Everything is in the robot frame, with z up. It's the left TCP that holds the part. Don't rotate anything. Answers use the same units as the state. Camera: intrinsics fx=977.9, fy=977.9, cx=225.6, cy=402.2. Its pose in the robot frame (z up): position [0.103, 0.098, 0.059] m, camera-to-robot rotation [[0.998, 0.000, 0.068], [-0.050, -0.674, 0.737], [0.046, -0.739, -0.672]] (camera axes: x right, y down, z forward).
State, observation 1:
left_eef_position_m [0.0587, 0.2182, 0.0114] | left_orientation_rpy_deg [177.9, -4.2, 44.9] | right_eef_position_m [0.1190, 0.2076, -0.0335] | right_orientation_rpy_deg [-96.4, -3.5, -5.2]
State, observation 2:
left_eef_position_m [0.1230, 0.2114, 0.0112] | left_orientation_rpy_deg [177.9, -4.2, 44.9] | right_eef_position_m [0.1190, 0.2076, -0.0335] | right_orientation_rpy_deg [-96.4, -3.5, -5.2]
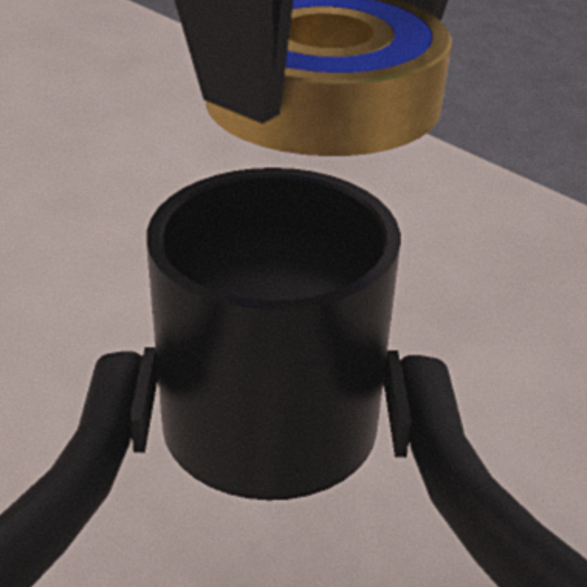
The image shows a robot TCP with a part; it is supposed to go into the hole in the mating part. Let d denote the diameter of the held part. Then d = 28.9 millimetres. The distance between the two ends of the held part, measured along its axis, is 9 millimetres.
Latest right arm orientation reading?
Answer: [-96.4, -3.5, -5.2]
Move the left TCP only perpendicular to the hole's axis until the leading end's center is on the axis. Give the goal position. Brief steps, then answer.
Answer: Now at [0.1230, 0.2114, 0.0112]
Move by [-0.0060, -0.0024, -0.0004]
x: 0.1230 - 0.0060 = 0.1170
y: 0.2114 - 0.0024 = 0.2090
z: 0.0112 - 0.0004 = 0.0108
Answer: [0.1170, 0.2090, 0.0108]
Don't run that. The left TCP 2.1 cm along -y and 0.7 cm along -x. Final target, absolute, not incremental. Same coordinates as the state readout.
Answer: [0.1160, 0.1904, 0.0112]
